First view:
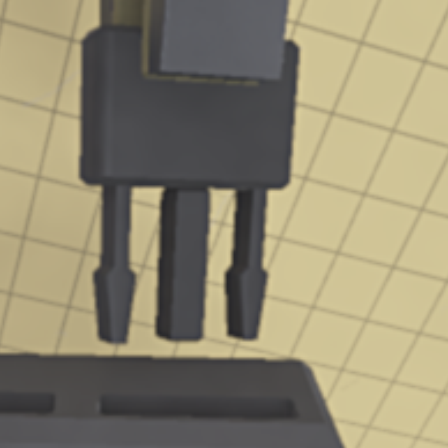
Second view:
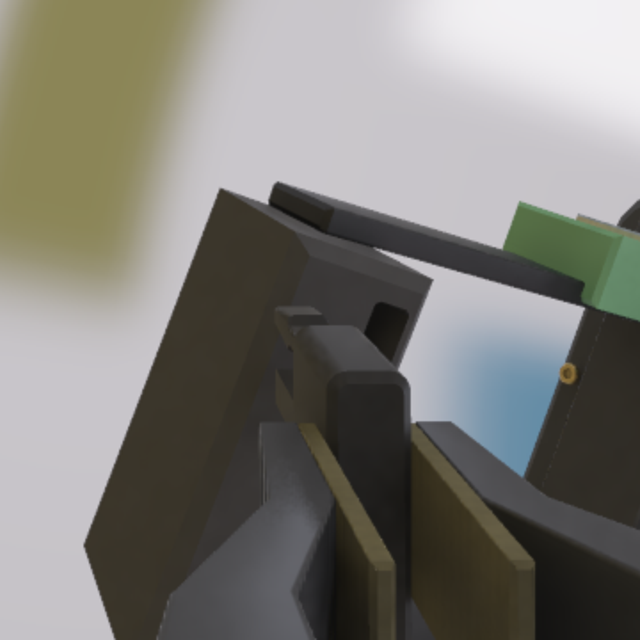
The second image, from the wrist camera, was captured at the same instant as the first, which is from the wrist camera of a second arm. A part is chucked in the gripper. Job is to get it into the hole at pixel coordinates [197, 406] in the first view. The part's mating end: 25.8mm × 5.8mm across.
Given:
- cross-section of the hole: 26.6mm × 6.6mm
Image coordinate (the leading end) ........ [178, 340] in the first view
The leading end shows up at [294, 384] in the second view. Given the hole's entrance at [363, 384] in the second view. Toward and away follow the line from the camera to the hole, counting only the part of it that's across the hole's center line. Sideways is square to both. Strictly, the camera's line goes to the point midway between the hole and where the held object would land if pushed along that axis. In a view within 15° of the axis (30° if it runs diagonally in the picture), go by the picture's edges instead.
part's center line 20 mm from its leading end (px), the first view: [185, 194]
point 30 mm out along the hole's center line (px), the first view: [215, 176]
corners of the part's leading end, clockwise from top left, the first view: [96, 339], [240, 335], [259, 340], [111, 344]
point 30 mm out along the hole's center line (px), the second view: [487, 487]
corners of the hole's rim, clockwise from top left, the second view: [376, 299], [411, 311], [350, 467], [314, 458]
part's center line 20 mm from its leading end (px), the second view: [326, 439]
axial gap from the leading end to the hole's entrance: 3.8 mm
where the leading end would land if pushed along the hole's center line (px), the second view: [283, 373]
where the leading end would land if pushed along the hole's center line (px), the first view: [177, 364]
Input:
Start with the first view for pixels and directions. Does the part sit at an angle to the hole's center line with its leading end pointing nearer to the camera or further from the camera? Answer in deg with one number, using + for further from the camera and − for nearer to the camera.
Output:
-15
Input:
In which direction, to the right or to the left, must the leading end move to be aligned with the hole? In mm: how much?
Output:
3.2 mm right
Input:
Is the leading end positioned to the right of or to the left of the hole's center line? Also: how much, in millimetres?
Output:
3.2 mm left
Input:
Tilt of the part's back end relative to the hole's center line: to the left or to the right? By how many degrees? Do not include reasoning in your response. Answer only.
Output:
1° left
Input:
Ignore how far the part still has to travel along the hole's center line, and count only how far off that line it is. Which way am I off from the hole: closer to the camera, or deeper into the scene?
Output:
Deeper into the scene.
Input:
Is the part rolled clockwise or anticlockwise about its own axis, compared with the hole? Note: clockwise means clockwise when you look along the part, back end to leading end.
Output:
anticlockwise
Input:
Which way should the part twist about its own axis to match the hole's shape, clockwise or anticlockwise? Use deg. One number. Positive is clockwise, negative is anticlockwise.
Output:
21
